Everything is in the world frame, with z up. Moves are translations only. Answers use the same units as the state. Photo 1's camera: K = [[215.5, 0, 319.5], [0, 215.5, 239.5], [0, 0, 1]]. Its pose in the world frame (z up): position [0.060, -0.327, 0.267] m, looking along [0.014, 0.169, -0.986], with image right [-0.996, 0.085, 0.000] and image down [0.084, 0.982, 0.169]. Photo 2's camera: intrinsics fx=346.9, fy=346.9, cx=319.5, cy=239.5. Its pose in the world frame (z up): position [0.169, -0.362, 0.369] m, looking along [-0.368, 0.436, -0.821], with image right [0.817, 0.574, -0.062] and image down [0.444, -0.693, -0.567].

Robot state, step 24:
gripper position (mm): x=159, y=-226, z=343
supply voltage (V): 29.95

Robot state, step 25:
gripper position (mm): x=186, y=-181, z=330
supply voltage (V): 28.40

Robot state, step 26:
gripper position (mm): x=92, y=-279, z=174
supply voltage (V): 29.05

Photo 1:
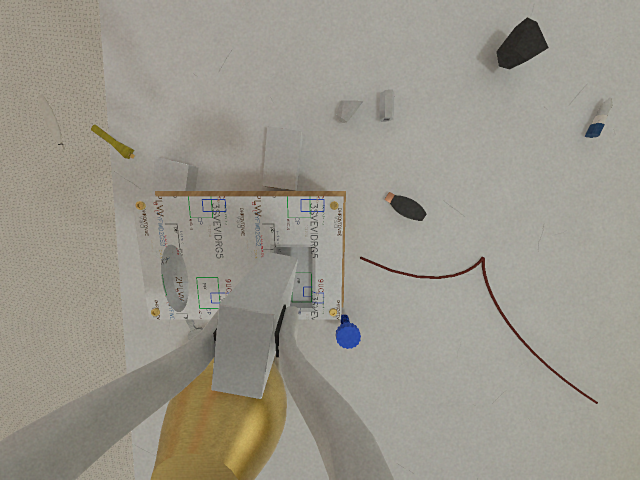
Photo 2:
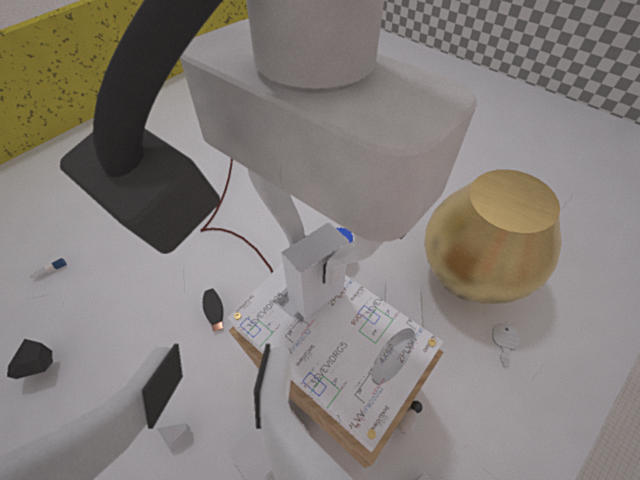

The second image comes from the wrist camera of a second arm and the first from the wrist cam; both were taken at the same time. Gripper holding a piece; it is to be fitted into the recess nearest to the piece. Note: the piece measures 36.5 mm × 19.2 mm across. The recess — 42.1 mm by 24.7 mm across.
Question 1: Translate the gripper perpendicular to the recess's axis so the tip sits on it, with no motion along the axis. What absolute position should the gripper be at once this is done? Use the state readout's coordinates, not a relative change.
x=83, y=-279, z=174
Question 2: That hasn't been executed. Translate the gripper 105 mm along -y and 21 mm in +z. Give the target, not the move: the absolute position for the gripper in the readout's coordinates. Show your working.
Now at x=92, y=-279, z=174
Move by x=0, y=-105, z=21
x: 92 + 0 = 92
y: -279 - 105 = -384
z: 174 + 21 = 195
Final answer: x=92, y=-384, z=195
